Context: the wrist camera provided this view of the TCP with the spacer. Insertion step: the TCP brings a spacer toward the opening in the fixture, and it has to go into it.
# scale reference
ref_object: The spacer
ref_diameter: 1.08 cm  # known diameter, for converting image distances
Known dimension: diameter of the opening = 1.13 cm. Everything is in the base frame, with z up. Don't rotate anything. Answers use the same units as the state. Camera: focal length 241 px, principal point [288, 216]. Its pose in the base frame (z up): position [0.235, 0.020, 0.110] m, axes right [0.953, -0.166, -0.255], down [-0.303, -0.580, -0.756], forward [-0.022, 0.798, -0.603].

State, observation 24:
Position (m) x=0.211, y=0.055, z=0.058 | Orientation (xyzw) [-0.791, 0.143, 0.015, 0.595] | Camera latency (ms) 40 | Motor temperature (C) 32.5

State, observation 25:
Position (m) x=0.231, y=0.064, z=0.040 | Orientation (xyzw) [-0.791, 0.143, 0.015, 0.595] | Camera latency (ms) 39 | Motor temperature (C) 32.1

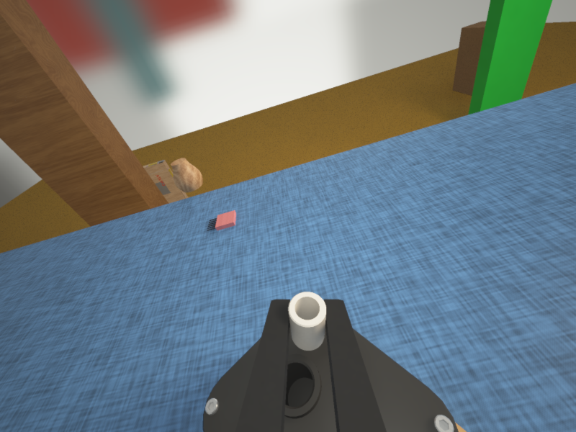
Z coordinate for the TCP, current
0.040 m

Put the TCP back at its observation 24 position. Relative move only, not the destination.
x=-0.020, y=-0.009, z=0.018
